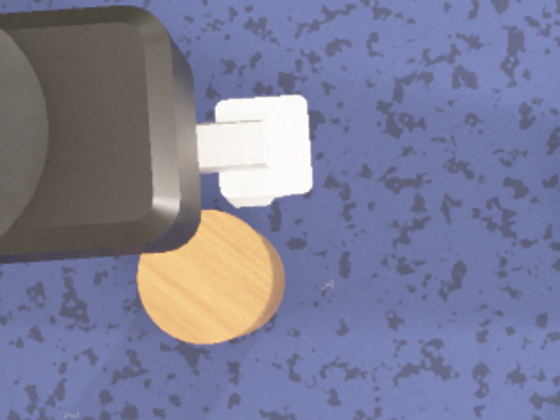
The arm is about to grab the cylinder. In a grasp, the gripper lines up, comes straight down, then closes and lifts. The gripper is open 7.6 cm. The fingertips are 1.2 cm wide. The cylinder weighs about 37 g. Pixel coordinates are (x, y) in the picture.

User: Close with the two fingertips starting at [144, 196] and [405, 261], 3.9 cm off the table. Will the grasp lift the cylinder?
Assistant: No
